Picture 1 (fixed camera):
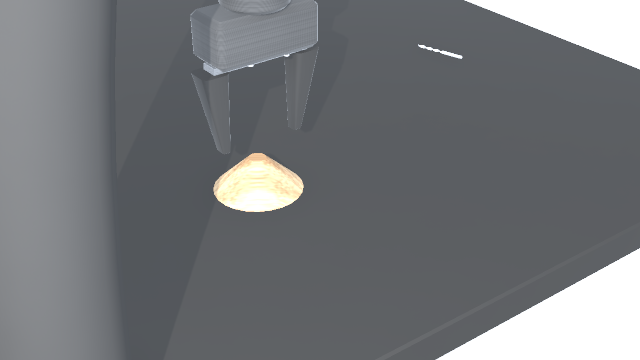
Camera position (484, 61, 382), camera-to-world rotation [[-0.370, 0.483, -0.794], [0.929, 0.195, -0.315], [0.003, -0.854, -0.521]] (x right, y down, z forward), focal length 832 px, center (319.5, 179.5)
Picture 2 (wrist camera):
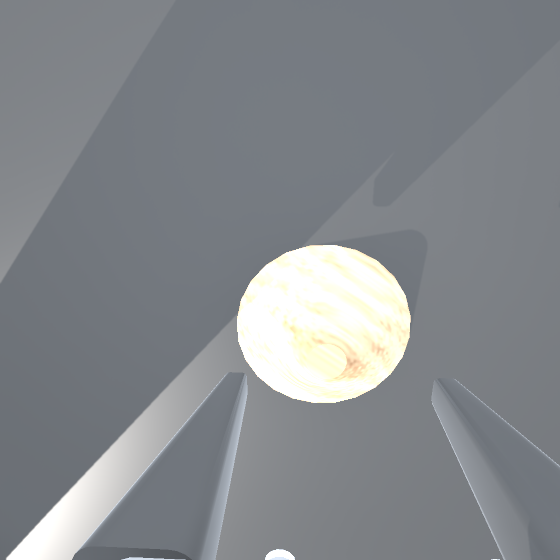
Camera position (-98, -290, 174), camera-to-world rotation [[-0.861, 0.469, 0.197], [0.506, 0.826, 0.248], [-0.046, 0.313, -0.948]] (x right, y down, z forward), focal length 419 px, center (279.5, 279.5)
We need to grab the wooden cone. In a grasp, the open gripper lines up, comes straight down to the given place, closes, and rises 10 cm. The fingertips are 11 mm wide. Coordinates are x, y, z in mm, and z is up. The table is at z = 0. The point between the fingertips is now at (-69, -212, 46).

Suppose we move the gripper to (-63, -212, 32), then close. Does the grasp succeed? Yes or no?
No
